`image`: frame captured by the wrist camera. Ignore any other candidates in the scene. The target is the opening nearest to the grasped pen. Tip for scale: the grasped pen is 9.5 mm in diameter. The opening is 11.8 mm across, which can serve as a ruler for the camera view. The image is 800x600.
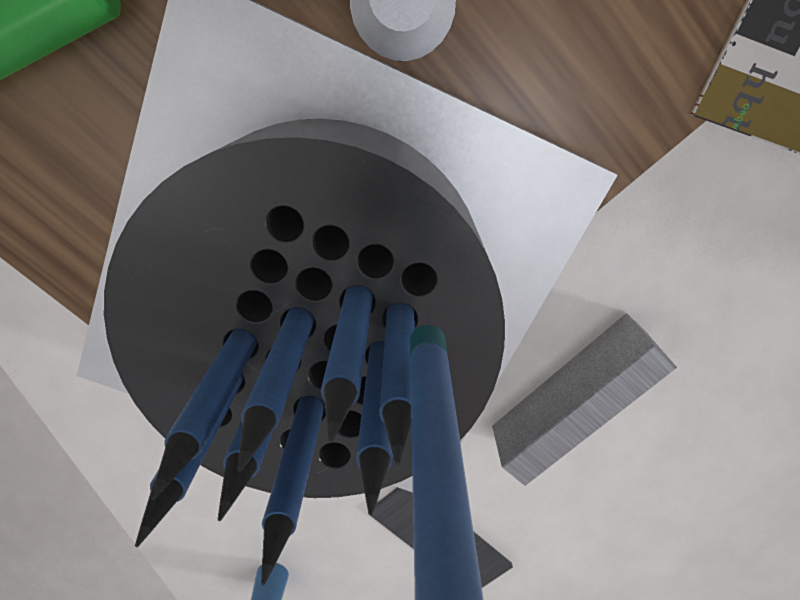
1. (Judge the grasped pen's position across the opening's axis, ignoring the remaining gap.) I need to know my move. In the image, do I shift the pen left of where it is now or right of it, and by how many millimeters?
Left of it, 1.2 mm
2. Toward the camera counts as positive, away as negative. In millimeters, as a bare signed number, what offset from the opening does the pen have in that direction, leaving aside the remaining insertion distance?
-2.3
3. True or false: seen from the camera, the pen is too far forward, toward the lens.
False
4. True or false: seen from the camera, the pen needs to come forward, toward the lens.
True
